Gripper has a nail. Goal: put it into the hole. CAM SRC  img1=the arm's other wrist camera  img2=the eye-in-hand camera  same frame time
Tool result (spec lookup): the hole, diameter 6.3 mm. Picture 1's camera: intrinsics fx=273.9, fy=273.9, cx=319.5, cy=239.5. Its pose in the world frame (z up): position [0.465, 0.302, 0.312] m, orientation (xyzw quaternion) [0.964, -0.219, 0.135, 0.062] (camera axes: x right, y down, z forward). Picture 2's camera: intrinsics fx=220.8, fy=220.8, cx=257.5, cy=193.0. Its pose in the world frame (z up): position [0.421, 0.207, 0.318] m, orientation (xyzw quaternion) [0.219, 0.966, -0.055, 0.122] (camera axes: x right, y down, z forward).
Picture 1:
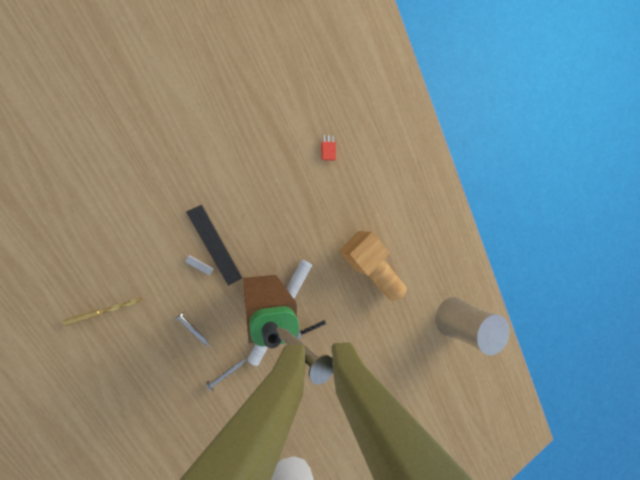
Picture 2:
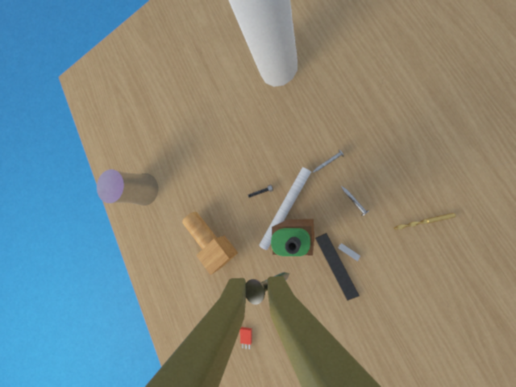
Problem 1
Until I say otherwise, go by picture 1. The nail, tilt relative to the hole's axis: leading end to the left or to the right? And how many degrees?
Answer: left, 14 degrees
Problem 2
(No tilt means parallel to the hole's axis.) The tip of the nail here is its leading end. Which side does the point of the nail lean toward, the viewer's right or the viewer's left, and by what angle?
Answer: The viewer's left, 14°
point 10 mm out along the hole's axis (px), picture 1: (275, 346)
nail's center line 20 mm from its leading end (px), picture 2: (276, 280)
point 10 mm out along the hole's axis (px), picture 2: (290, 249)
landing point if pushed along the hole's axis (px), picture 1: (272, 316)
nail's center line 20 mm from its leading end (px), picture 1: (294, 343)
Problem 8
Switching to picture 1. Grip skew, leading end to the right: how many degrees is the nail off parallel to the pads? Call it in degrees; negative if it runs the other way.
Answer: -32
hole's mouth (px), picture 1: (273, 339)
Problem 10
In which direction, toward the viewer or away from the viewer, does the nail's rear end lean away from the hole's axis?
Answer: away
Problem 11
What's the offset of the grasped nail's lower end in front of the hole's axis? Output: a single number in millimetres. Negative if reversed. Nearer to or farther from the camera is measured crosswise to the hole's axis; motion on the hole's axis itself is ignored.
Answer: 14
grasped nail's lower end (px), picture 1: (277, 328)
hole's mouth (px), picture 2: (292, 246)
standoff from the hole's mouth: 20 mm
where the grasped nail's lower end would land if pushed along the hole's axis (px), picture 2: (292, 266)
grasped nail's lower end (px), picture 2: (289, 273)
